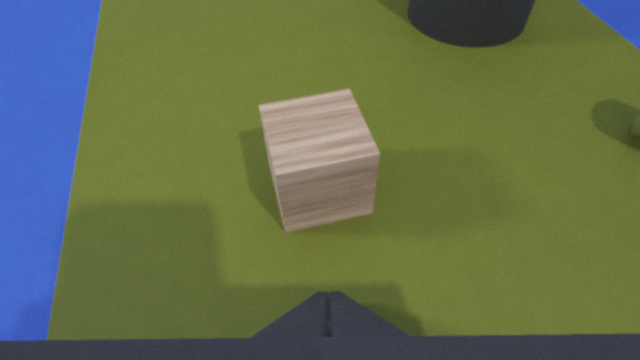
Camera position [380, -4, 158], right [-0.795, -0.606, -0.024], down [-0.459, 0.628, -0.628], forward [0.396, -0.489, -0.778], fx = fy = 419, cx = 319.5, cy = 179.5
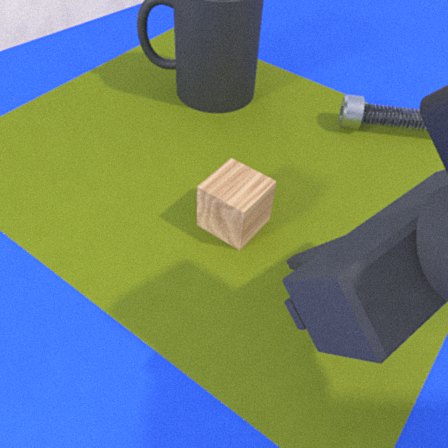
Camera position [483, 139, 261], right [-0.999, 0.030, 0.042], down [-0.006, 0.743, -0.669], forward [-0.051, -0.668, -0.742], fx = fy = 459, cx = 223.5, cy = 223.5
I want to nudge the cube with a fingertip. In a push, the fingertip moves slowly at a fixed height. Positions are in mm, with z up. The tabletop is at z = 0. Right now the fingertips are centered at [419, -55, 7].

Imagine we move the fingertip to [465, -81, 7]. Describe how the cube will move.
It slides, and turns clockwise by about 30° (seen from above).

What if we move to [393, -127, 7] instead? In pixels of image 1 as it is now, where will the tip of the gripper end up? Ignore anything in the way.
[474, 206]

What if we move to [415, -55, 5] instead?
[336, 306]

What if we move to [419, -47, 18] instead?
[315, 303]

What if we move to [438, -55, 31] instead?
[283, 238]

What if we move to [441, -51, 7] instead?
[277, 272]

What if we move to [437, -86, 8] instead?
[337, 216]

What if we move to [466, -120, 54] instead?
[329, 64]
